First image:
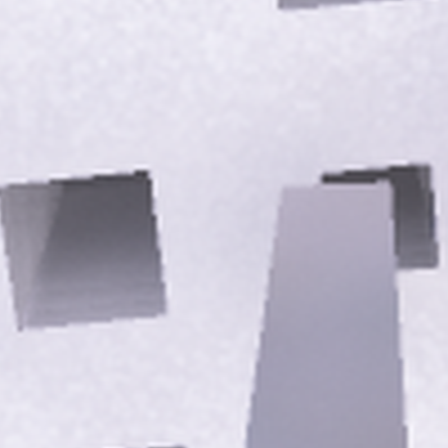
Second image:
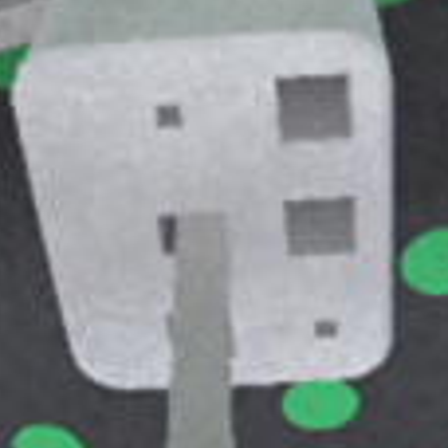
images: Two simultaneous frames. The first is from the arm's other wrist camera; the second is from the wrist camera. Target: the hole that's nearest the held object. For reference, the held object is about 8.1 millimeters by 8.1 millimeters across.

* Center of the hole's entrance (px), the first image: [380, 220]
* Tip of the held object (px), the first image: [338, 236]
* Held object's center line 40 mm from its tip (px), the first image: [332, 424]
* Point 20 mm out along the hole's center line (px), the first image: [394, 315]
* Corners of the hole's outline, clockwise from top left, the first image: [319, 173], [430, 162], [440, 267], [330, 278]
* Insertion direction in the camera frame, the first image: [0.00, -0.31, 0.95]
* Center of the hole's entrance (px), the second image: [184, 234]
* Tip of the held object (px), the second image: [203, 232]
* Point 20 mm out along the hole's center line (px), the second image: [176, 314]
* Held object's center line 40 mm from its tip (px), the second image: [201, 420]
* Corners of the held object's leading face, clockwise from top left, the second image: [177, 213], [227, 212], [229, 250], [180, 251]
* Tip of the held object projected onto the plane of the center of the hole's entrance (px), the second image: [203, 230]
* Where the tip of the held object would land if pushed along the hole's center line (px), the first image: [338, 234]
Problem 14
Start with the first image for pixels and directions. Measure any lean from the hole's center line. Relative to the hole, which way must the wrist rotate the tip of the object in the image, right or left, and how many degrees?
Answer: Left, 2 degrees
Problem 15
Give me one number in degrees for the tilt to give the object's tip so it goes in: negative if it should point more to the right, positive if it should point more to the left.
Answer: +2°
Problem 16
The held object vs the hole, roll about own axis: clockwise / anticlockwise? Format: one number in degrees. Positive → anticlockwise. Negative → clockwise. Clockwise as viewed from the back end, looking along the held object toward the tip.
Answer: -3
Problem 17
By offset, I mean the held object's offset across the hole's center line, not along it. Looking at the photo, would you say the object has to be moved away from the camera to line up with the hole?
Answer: No
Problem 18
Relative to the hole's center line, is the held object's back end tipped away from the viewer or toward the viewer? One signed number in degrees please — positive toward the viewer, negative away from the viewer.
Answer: 3
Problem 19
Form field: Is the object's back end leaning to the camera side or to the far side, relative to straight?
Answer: The back end leans 3° to the camera side.
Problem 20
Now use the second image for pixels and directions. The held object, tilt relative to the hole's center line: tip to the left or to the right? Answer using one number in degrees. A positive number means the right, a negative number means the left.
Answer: -2
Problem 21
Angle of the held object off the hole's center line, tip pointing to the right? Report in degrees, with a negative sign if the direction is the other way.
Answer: -2
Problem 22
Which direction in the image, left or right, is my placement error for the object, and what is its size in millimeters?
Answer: Right, 3.1 mm
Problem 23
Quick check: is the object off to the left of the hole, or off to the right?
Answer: It's off to the right.
